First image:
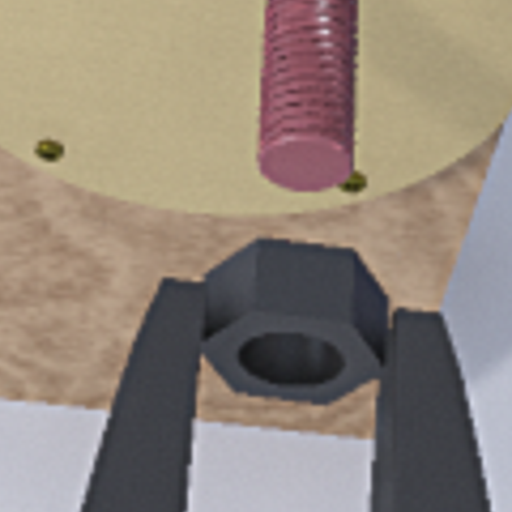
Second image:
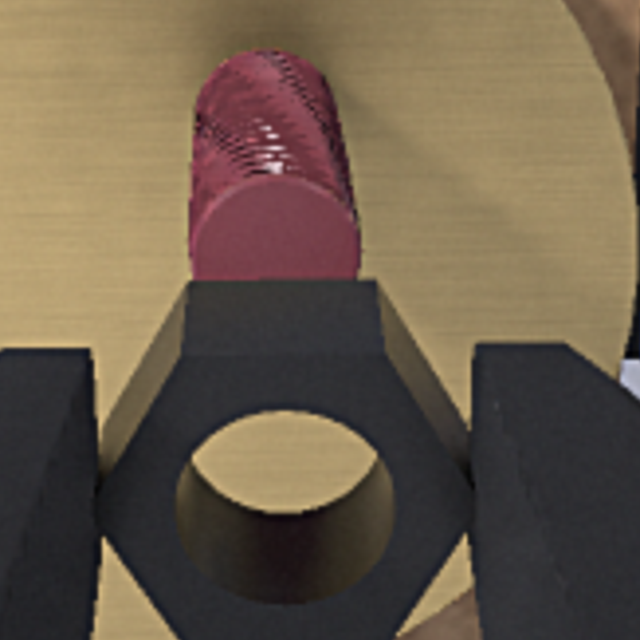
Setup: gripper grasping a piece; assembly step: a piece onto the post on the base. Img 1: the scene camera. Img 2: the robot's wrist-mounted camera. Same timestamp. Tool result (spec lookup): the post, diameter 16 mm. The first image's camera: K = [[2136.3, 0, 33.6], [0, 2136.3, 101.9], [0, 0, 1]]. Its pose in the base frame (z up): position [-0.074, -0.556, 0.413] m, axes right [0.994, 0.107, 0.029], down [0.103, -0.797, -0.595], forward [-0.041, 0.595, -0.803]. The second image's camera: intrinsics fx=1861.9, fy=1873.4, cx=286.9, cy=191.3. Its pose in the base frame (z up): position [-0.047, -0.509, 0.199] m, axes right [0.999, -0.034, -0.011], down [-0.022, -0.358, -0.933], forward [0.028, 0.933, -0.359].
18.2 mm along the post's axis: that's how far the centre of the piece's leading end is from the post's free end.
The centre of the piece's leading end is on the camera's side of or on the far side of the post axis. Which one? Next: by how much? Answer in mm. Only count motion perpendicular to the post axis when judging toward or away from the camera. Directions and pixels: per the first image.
Far side, 6.7 mm
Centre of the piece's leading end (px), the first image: (296,285)
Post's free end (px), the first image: (305,166)
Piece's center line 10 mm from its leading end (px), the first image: (292,339)
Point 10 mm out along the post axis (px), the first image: (303,218)
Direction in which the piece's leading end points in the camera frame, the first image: [0.13, -0.79, 0.59]
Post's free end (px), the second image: (275,258)
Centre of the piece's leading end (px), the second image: (283,423)
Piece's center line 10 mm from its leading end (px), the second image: (284,485)
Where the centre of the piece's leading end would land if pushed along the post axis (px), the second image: (277,327)
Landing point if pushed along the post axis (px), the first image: (300,190)

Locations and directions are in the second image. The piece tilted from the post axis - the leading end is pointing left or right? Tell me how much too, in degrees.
Right, 1.5°
